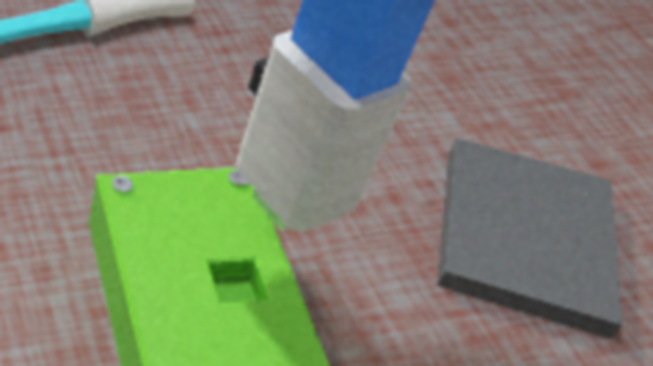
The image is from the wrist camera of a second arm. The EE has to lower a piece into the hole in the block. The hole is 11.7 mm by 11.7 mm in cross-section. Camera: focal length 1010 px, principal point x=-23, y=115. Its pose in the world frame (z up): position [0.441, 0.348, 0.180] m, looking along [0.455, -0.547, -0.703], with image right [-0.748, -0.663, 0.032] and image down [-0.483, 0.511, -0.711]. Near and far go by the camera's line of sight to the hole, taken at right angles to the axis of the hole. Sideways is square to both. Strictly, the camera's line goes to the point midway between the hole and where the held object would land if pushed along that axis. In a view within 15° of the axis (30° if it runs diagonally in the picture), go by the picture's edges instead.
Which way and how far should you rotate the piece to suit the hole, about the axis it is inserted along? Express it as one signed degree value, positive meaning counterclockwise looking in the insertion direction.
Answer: -20°
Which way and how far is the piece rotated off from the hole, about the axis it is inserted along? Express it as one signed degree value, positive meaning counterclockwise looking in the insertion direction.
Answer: +20°
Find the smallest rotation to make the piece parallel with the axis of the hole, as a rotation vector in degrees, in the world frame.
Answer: [0, 0, 0]
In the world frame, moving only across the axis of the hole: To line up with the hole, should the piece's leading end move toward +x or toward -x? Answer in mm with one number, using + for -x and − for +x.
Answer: -4.2
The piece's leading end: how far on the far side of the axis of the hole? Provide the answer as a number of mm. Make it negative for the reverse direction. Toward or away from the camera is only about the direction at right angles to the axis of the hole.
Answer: -0.2
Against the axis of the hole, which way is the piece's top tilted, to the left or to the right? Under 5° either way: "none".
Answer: none
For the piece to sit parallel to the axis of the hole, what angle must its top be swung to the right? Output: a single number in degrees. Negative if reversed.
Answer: 0
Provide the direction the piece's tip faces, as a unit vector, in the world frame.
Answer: [0.00, 0.00, -1.00]
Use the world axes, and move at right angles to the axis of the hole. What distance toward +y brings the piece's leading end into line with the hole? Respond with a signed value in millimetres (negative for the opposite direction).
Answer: 0.9
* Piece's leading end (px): x=286, y=207
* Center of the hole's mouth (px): x=238, y=279
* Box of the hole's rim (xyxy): [208, 258, 269, 301]
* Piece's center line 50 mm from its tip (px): x=354, y=30
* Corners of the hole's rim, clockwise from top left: x=208, y=261, x=255, y=258, x=269, y=298, x=221, y=301
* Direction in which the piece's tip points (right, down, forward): [-0.03, 0.71, 0.70]
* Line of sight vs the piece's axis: 44°
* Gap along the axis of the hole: 29.4 mm
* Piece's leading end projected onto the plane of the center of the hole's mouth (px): x=255, y=287
